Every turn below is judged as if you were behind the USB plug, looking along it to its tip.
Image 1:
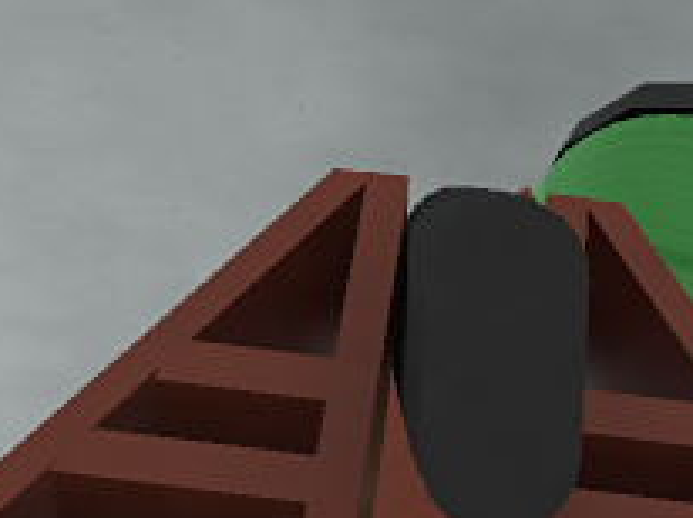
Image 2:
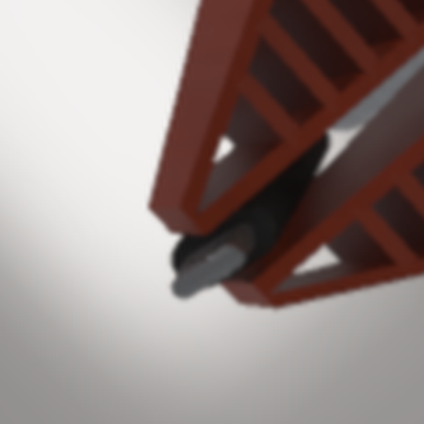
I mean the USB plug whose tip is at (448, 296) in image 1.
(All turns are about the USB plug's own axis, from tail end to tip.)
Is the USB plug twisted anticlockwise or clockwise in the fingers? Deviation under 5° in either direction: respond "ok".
ok

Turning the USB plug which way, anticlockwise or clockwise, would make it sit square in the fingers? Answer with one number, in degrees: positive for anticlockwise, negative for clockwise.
-3
